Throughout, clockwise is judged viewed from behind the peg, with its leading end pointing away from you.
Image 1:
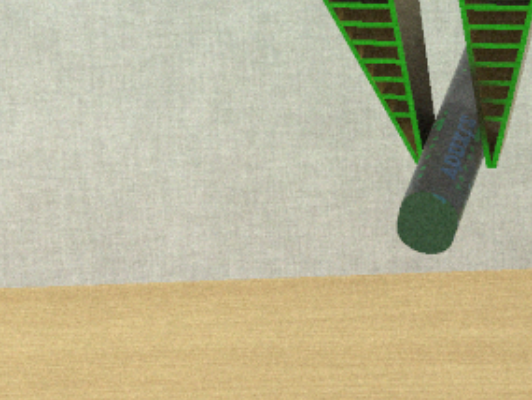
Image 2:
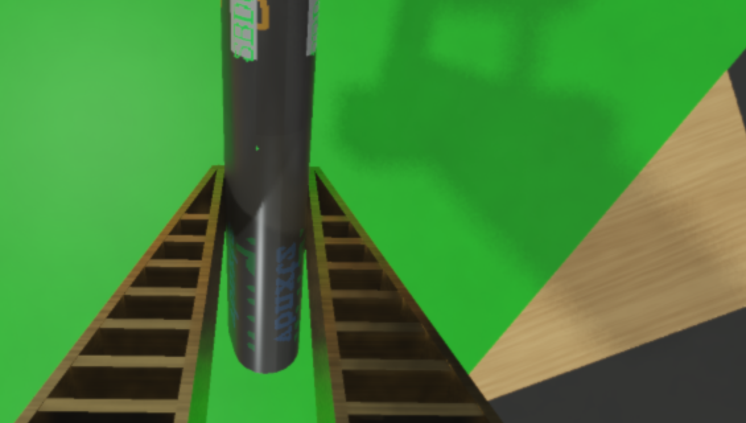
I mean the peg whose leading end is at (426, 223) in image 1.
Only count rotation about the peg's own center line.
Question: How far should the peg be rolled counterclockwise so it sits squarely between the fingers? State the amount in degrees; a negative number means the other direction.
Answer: -17
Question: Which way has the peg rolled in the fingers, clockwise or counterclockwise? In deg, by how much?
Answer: counterclockwise, 17°
